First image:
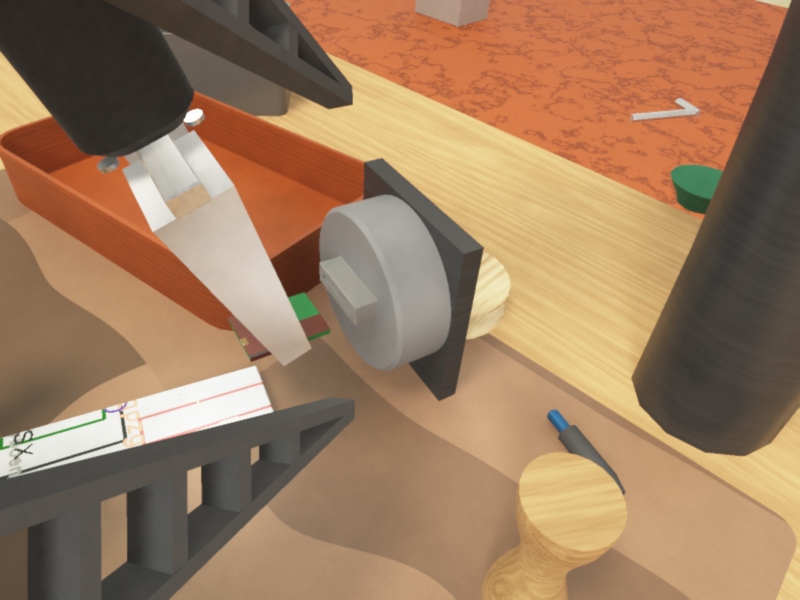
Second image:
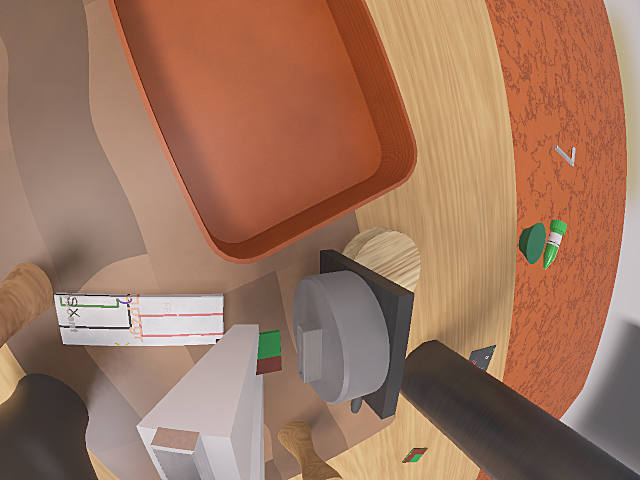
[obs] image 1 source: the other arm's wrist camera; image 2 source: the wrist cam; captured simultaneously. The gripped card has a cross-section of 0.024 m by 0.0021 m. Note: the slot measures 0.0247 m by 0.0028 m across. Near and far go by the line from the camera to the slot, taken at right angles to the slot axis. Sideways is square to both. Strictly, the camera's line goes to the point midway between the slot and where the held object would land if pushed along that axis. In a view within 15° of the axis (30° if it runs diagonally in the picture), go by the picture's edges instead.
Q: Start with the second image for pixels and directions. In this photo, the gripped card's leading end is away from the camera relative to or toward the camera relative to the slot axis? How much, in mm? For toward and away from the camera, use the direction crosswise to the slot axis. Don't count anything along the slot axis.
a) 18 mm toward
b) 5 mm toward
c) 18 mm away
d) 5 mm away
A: d
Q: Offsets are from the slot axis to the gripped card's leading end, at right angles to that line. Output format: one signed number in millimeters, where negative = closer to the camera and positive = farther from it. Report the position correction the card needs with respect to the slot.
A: -5
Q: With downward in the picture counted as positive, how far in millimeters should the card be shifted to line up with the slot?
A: +4 mm
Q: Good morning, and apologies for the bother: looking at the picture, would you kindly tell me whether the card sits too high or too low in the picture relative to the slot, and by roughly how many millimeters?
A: Too high, by 4 mm
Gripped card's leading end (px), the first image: (317, 312)
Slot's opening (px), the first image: (336, 293)
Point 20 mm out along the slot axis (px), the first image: (289, 309)
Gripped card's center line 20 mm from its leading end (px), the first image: (269, 328)
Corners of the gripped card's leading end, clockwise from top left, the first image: (304, 292), (330, 329), (330, 332), (304, 296)
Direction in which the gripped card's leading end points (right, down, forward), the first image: [0.86, -0.30, 0.42]
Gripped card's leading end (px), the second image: (280, 350)
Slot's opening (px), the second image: (300, 354)
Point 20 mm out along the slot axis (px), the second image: (261, 362)
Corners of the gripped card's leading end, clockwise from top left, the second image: (278, 329), (280, 331), (282, 370), (280, 368)
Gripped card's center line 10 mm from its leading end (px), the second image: (261, 354)
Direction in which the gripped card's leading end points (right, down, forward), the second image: [0.91, -0.08, 0.40]
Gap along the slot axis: 8 mm
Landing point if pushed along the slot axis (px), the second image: (295, 347)
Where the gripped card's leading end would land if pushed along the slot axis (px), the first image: (336, 305)
